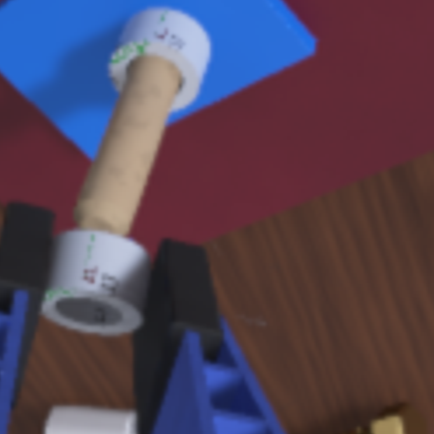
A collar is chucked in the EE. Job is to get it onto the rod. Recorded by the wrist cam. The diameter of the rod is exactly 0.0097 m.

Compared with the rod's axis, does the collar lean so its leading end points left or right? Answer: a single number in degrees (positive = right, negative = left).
-8

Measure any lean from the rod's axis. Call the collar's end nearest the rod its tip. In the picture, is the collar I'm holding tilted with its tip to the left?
Yes

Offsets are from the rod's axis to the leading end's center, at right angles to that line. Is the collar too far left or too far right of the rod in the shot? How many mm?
Right, 1.7 mm

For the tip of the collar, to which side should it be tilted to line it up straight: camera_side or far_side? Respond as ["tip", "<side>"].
["tip", "far_side"]
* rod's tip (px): (98, 228)
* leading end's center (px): (99, 254)
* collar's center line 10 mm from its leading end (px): (88, 310)
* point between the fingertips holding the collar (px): (94, 276)
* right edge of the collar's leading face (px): (151, 266)
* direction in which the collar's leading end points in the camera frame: [0.17, -0.87, 0.46]
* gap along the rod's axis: 4.2 mm
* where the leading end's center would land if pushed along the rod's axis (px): (106, 235)
